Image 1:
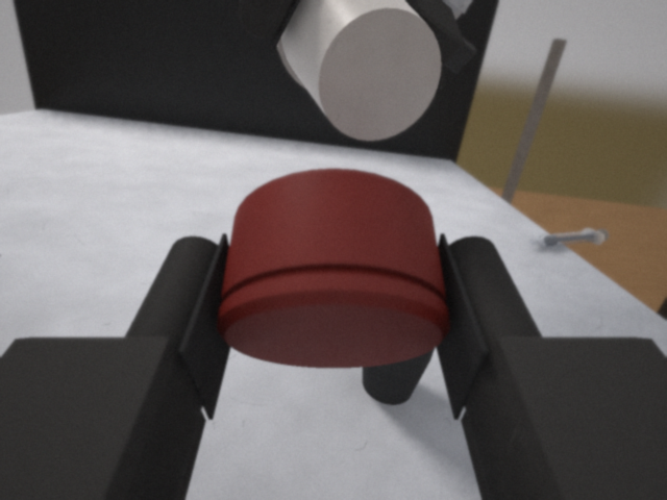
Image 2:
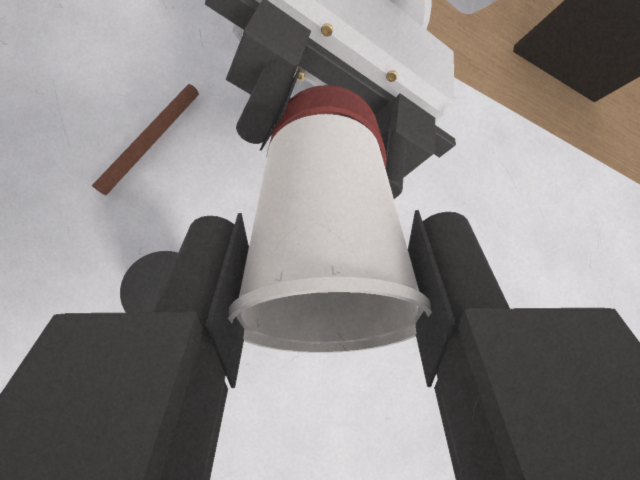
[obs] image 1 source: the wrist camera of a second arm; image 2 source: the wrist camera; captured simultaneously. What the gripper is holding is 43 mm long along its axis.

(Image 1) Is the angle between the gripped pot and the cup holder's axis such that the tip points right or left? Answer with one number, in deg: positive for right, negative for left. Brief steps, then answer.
Tip at (380, 81)
30 mm back along its center line: (349, 43)
If it were straight, that would be at (373, 8)
The difference has a component of 25.3 px left
At about 3.73 px/mm, that's 25.3 / 3.73 = 6.8 mm
Its rear end leans asin(6.8 / 30) = 13° that way, so its tip points right
So: 13
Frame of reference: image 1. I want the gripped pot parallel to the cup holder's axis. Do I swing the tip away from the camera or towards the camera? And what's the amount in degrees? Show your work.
Tip at (380, 81)
30 mm back along its center line: (349, 43)
If it were straight, that would be at (373, 8)
The difference has a component of 28.9 px away from the camera
At about 3.76 px/mm, that's 28.9 / 3.76 = 7.7 mm
Its rear end leans asin(7.7 / 30) = 15° that way, so its tip points towards the camera
So: away, 15°
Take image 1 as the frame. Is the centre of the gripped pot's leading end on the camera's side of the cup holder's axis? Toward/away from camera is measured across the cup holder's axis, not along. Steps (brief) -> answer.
Image 1: tip at (380, 81), cup holder at (333, 233)
Image 2: tip at (323, 159), cup holder at (326, 167)
Let g be the gap along the axis, d the offset away from image 1's camera, and s the offset to the right in image 1
s ≈ 11.7 mm
In image 1 it looks 33.7 mm out along the axis: 0.84 g - 0.54 d + 0.05 s = 33.7
In image 2 it looks -2.0 mm out along the axis: 0.47 g + 0.7 d - 0.54 s = -2.0
Solving: g = 30.3 mm, d = -14.2 mm
So: yes
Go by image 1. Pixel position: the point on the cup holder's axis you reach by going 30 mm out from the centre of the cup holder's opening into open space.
(333, 135)
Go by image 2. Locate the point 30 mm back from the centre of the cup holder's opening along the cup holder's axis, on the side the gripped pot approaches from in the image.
(326, 217)
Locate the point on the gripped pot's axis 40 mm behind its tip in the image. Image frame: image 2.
(329, 311)
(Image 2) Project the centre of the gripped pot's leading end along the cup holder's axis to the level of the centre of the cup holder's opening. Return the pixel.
(323, 115)
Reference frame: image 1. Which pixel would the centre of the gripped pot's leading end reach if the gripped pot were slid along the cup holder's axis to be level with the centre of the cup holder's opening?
(391, 188)
